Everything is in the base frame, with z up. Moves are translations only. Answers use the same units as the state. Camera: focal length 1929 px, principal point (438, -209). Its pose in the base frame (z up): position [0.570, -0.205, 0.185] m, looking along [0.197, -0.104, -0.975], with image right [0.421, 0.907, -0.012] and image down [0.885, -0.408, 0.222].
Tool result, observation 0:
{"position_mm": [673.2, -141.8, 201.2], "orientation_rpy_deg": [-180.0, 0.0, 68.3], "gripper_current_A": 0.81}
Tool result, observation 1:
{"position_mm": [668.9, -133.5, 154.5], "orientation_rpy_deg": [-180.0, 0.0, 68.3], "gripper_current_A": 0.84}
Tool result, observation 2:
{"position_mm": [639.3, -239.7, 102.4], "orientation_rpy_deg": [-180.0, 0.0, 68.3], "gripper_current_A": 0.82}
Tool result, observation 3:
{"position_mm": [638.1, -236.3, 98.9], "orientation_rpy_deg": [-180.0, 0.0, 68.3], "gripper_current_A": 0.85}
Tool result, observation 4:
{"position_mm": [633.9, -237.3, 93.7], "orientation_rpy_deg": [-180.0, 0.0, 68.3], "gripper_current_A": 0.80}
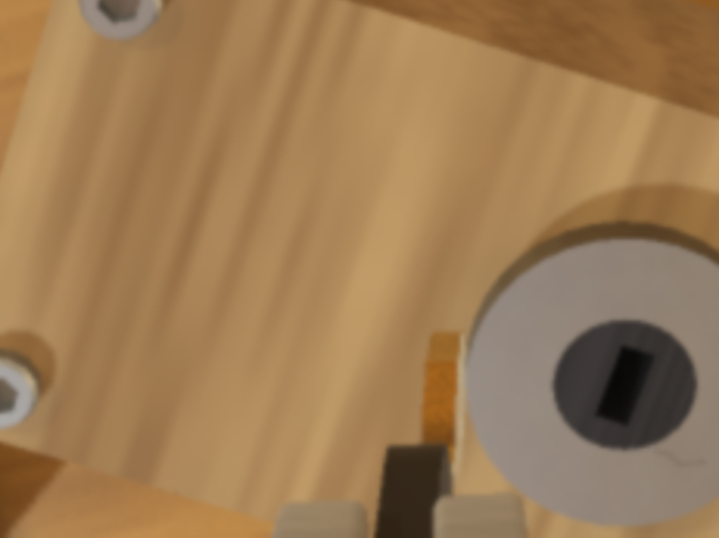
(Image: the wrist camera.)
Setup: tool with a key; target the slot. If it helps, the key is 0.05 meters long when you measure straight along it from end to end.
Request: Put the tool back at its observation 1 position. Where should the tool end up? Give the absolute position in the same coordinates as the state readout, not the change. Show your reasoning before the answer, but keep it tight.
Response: Now at [633.9, -237.3, 93.7]
Move by [35.0, 103.8, 60.8]
x: 633.9 + 35.0 = 668.9
y: -237.3 + 103.8 = -133.5
z: 93.7 + 60.8 = 154.5
Answer: [668.9, -133.5, 154.5]
